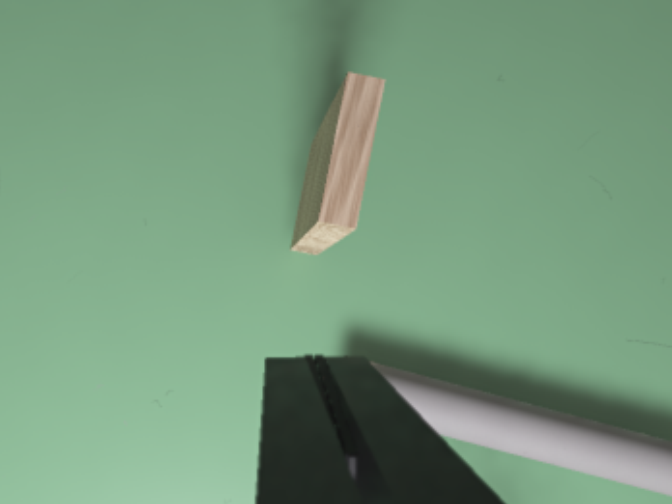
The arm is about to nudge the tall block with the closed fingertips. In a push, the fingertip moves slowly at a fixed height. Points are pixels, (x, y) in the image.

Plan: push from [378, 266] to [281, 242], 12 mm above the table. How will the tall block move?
It slides, and turns clockwise by about 40° (seen from above).
